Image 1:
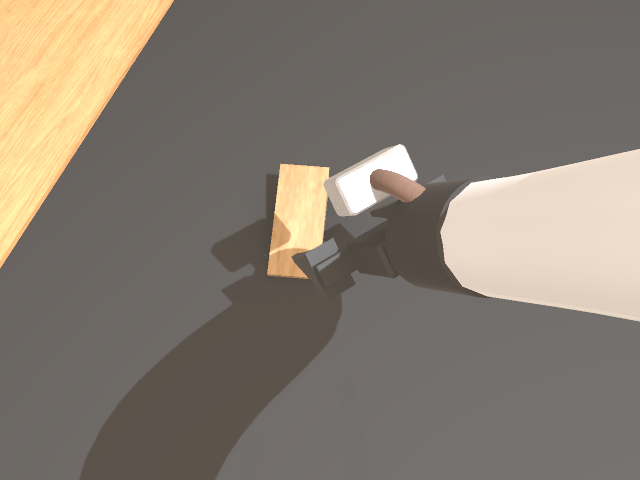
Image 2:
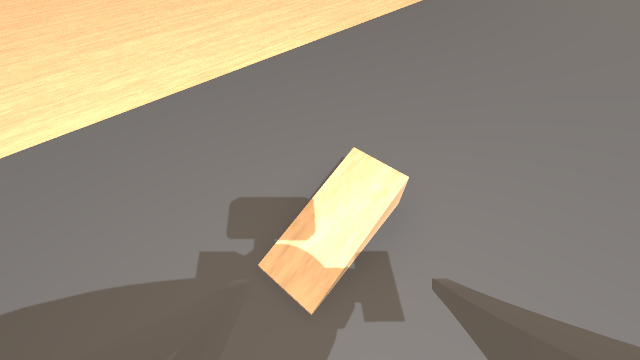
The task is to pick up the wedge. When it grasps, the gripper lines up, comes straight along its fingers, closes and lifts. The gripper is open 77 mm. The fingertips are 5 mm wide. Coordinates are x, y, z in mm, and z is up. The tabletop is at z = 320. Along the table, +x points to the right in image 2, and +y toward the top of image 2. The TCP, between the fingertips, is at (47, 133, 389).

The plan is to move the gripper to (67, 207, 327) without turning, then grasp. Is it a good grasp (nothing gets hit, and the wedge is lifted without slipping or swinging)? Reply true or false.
false
